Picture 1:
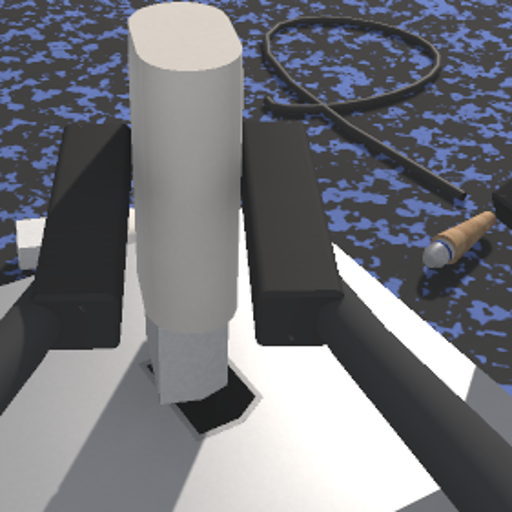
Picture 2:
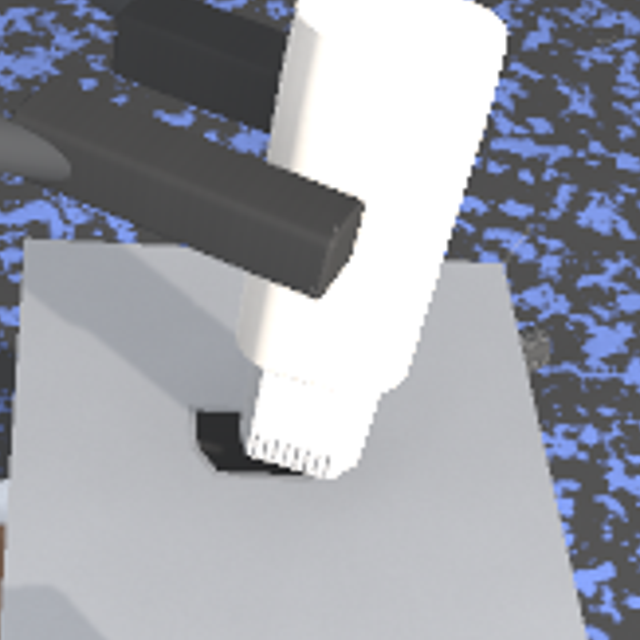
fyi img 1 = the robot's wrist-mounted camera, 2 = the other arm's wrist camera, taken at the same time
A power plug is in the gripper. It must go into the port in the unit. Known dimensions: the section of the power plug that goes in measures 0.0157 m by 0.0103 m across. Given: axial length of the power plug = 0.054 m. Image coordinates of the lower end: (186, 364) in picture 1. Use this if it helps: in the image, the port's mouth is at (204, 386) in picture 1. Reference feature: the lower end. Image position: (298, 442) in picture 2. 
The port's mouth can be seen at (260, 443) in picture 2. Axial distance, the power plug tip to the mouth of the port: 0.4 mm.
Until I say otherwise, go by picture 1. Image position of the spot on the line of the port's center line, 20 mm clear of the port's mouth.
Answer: (204, 279)
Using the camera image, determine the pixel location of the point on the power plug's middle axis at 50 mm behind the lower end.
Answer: (184, 64)
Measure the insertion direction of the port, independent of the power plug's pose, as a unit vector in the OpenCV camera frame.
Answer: [0.01, 0.84, 0.55]
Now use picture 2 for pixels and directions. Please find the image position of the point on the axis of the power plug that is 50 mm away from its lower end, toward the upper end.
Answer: (391, 61)
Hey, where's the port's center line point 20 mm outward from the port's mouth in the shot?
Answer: (287, 315)
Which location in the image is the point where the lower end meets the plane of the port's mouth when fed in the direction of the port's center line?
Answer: (298, 444)
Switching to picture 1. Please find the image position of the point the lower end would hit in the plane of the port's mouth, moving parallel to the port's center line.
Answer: (186, 366)
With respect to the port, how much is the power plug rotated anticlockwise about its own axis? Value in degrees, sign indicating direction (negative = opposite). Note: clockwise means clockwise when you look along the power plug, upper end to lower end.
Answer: -20
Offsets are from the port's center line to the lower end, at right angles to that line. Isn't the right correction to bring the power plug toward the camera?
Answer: Yes
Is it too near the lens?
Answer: No
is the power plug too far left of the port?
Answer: yes
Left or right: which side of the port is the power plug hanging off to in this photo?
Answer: left
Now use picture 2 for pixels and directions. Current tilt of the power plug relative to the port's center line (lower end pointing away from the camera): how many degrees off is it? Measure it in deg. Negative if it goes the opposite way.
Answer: 0
